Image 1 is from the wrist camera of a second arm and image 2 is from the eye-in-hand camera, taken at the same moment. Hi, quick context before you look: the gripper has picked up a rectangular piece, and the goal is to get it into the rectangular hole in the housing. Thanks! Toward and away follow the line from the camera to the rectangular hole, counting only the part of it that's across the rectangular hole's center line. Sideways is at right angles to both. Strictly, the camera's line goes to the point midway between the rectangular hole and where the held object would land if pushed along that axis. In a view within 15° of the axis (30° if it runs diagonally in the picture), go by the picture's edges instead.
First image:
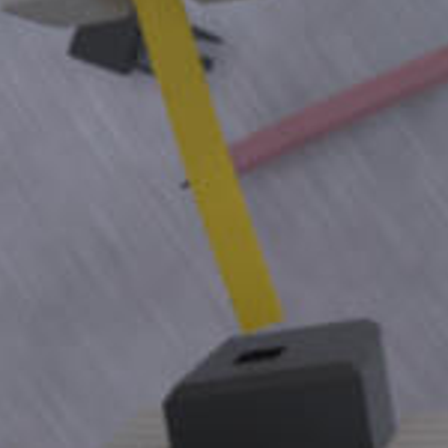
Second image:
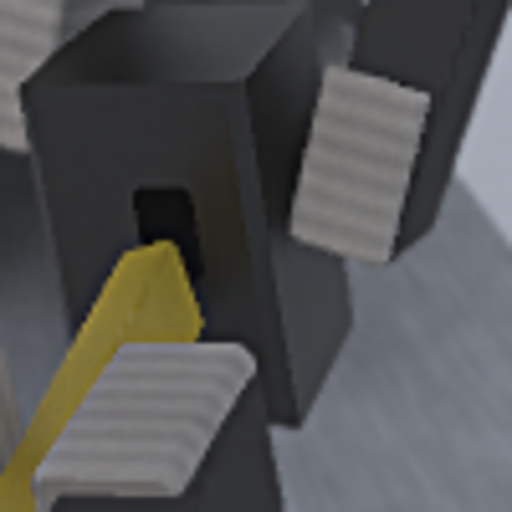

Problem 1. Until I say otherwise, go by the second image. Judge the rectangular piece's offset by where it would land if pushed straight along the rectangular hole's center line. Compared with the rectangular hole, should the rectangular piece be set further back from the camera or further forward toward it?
Further forward
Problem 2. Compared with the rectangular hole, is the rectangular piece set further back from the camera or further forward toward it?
Further back
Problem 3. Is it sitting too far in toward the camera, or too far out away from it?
Too far out away from it
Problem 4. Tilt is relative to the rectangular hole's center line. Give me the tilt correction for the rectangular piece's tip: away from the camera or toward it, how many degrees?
Toward the camera, 12°
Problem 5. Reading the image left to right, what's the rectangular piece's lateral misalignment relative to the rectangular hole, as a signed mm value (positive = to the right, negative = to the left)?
+2.5 mm
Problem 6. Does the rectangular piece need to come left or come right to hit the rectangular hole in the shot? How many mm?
Left, 2.5 mm
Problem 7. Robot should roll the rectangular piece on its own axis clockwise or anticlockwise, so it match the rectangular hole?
clockwise
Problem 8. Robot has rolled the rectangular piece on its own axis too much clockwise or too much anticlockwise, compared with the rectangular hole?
anticlockwise
